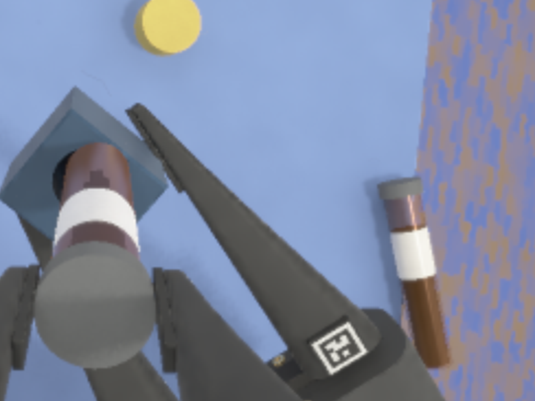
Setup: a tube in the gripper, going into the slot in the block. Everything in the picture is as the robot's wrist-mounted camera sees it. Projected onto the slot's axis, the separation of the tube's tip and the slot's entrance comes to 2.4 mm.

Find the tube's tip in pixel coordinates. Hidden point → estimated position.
(97,172)
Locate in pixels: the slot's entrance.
(86,181)
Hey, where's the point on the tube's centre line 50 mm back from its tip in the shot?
(96,226)
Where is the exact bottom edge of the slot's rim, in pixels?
(86,214)
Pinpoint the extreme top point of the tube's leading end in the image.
(97,145)
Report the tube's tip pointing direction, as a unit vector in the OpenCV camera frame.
[0.01, -0.25, 0.97]
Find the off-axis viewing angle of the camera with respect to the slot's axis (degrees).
15°
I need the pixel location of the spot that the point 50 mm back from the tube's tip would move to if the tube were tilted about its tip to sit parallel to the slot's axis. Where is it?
(97,224)
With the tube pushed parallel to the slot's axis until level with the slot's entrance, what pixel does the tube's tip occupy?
(97,170)
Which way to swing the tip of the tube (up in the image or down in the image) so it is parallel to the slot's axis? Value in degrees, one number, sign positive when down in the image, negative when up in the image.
1
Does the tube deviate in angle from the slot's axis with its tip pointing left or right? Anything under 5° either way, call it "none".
none
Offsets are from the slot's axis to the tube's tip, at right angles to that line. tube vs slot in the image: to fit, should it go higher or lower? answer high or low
low
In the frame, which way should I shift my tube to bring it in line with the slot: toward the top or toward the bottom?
bottom
